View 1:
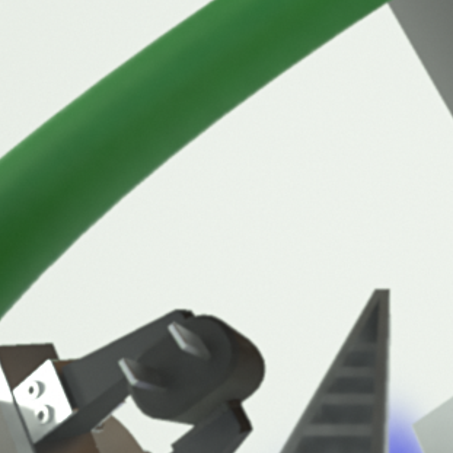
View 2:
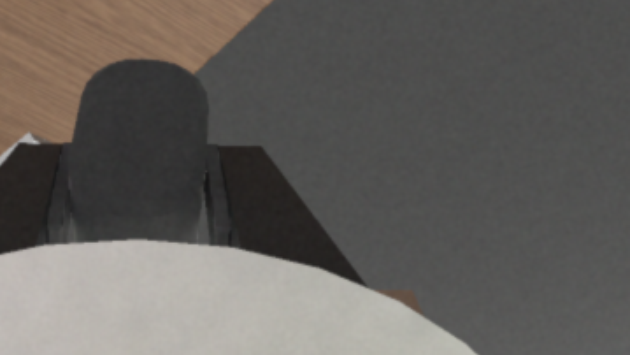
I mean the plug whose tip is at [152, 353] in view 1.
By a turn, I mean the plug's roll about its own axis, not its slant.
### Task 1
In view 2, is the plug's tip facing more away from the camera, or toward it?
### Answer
away
